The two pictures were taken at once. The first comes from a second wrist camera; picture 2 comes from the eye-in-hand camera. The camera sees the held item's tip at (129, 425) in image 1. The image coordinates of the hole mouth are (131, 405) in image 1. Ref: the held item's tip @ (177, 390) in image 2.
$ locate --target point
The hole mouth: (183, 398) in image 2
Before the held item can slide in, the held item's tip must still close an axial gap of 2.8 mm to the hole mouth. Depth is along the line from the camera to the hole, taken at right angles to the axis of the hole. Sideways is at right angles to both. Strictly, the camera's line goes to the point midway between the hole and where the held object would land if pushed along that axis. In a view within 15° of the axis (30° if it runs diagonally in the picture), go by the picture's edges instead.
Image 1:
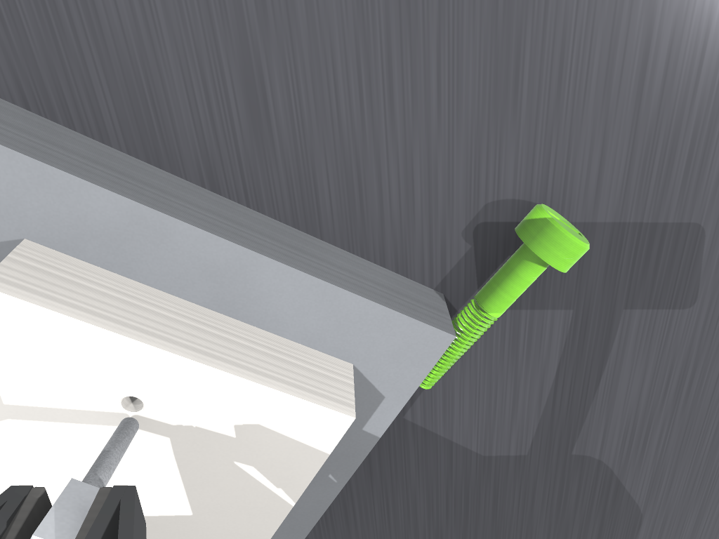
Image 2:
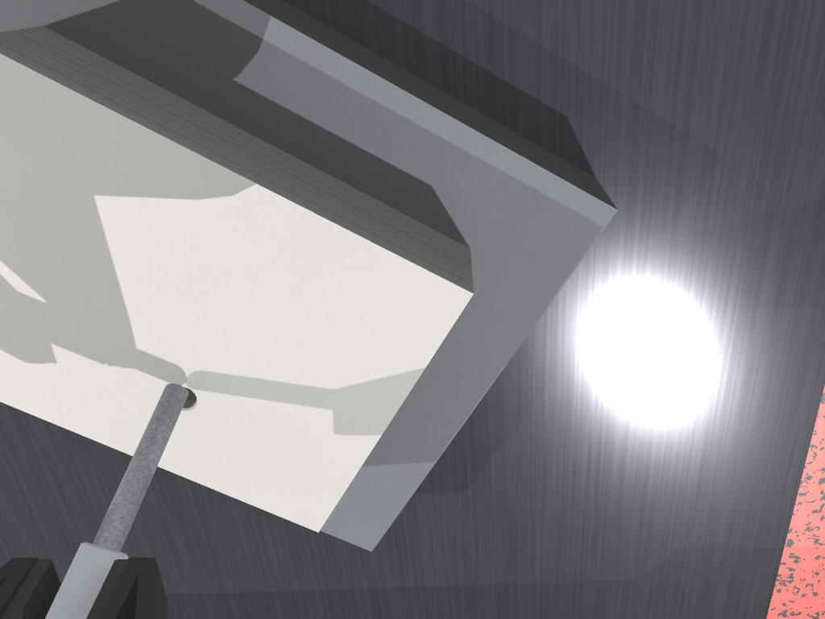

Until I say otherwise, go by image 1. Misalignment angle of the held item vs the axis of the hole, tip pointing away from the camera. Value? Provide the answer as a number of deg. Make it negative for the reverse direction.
+21
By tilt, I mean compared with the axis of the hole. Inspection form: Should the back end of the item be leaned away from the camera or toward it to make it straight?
The back end should be leaned 21° away from the camera.
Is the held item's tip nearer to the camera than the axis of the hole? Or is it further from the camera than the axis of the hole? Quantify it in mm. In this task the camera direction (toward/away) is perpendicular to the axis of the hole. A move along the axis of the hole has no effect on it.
further, 3.9 mm
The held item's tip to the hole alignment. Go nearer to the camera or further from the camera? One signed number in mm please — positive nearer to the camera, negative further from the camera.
+3.9
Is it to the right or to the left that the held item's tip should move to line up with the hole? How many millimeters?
left, 1.4 mm
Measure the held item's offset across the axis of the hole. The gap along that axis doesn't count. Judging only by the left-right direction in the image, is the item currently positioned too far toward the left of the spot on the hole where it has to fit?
No
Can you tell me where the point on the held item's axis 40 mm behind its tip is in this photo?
(69, 524)
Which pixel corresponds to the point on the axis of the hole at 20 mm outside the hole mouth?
(104, 470)
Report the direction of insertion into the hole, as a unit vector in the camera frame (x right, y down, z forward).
[-0.05, -0.50, 0.86]
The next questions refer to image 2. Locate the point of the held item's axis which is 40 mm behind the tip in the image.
(82, 601)
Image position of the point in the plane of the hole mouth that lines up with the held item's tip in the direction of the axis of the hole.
(182, 382)
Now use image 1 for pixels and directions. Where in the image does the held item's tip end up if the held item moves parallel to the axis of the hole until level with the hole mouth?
(132, 417)
